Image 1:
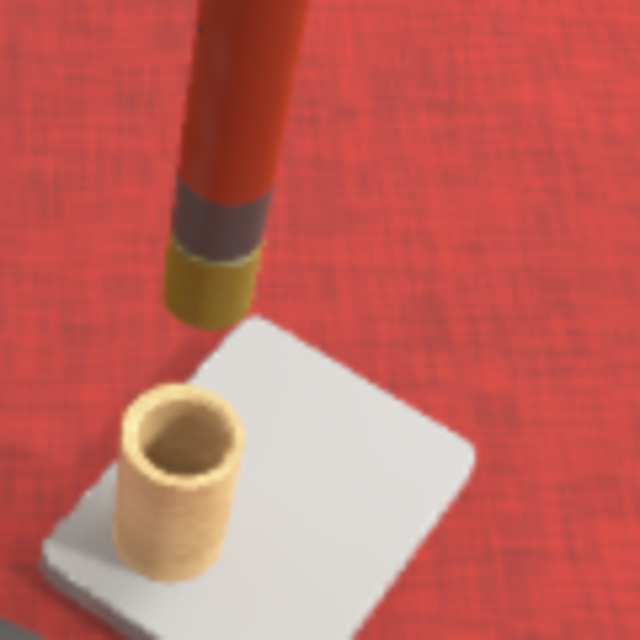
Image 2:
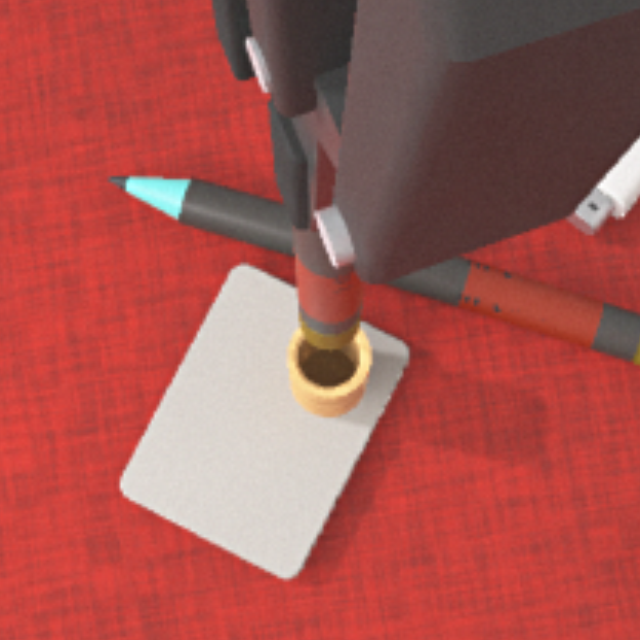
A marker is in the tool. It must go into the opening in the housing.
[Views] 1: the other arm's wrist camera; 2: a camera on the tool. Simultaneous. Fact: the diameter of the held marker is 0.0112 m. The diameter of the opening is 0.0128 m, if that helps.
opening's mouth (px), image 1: [183, 434]
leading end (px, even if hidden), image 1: [205, 298]
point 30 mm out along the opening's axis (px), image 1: [205, 300]
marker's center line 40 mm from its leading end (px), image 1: [244, 63]
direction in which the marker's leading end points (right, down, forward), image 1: [-0.08, 0.61, 0.79]
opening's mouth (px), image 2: [329, 355]
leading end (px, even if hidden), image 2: [329, 321]
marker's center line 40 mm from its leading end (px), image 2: [331, 266]
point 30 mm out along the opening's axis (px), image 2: [329, 324]
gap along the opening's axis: 30.8 mm
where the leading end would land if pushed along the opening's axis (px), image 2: [329, 354]
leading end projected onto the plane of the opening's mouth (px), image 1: [183, 437]
